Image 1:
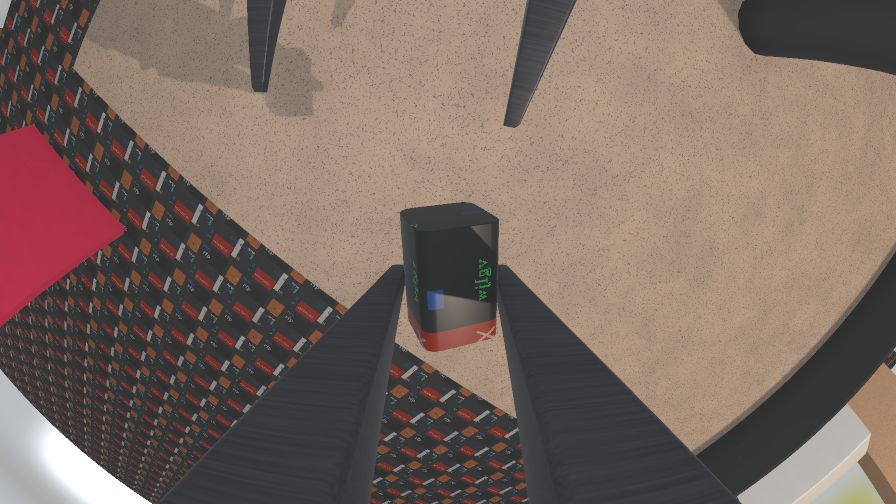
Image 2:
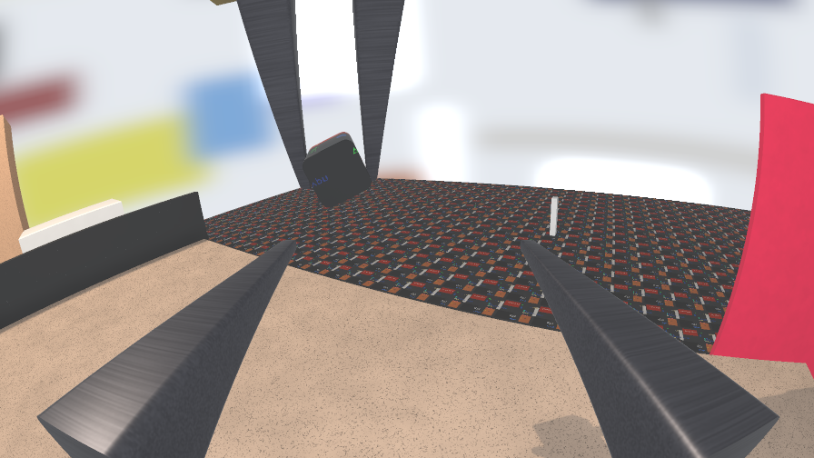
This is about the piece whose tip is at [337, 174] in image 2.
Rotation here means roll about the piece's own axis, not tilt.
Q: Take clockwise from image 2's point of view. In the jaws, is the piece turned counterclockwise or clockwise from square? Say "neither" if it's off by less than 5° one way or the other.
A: Counterclockwise
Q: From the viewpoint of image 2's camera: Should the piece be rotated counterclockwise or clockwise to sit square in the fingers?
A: Clockwise
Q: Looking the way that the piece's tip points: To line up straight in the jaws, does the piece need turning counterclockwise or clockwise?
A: Counterclockwise
